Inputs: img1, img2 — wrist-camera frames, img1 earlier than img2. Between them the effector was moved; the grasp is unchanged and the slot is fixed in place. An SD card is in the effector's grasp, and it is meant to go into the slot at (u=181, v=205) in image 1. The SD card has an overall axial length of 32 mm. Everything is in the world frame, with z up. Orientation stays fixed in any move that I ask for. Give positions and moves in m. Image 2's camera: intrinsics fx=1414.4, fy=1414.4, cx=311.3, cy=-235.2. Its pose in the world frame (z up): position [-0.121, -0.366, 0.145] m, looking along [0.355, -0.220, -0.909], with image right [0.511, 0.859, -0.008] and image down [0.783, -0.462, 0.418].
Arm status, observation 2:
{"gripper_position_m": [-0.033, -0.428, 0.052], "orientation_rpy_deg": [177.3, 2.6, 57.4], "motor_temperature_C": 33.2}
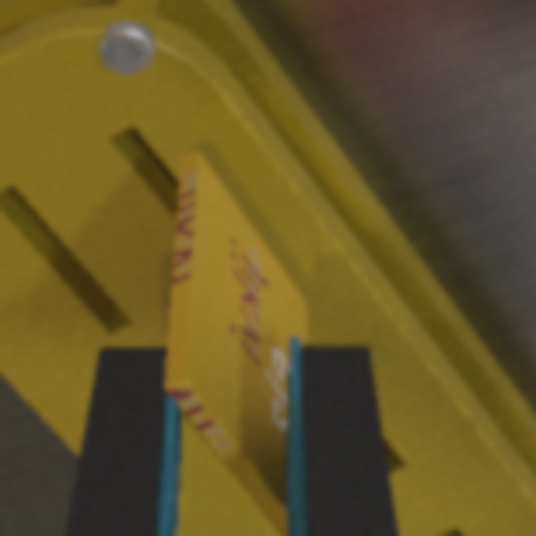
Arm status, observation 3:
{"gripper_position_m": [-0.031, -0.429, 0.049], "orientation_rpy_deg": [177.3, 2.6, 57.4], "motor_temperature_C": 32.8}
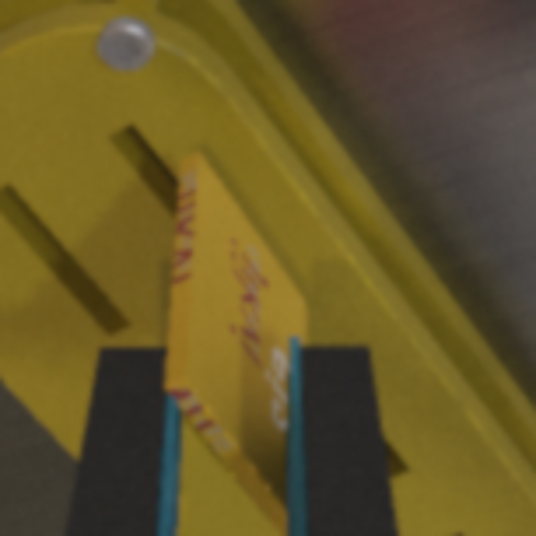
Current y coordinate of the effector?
-0.429

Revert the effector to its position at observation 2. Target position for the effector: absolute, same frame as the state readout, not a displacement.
[-0.033, -0.428, 0.052]

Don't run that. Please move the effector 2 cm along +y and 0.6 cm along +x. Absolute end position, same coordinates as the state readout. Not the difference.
[-0.025, -0.409, 0.049]
